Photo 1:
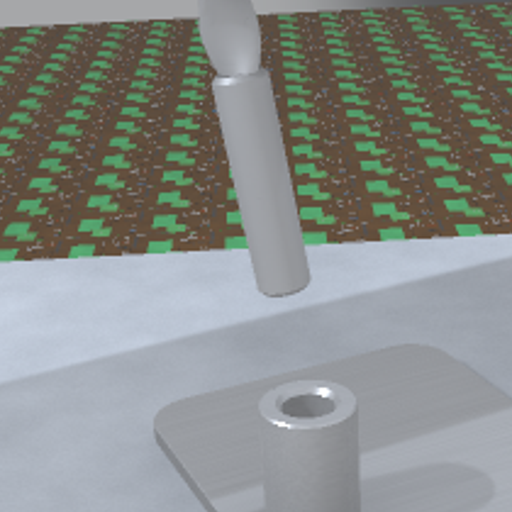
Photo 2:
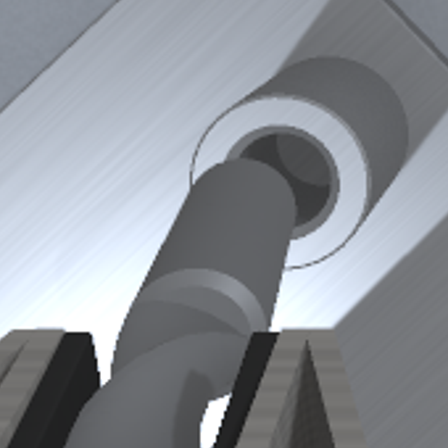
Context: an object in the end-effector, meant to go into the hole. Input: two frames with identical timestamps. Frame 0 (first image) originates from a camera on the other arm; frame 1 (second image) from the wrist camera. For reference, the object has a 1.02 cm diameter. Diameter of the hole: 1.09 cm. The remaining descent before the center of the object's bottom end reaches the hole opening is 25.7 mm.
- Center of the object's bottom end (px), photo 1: (285, 288)
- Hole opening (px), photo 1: (307, 402)
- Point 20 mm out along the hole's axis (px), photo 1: (303, 310)
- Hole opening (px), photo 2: (279, 183)
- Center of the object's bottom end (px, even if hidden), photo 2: (241, 208)
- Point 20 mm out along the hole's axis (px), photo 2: (234, 228)
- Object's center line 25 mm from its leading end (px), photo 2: (215, 280)
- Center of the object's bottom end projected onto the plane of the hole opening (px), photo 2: (299, 153)
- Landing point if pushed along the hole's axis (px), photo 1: (292, 408)
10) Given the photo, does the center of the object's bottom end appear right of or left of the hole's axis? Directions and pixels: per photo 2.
Right
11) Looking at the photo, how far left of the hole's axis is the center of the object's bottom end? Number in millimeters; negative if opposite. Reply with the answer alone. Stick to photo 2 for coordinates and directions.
-2
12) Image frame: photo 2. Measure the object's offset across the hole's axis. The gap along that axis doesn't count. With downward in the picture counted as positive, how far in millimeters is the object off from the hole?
-3 mm
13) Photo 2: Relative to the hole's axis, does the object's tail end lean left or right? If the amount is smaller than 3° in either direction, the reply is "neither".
Right
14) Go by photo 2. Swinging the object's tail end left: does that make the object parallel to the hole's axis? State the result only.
Yes
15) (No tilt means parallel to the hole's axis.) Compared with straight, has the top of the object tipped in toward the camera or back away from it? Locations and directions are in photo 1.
It has tipped 3.0 degrees back away from the camera.
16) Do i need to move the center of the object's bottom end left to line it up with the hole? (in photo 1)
No
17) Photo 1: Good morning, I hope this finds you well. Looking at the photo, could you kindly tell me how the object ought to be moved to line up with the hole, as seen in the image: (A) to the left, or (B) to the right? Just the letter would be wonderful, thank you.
B
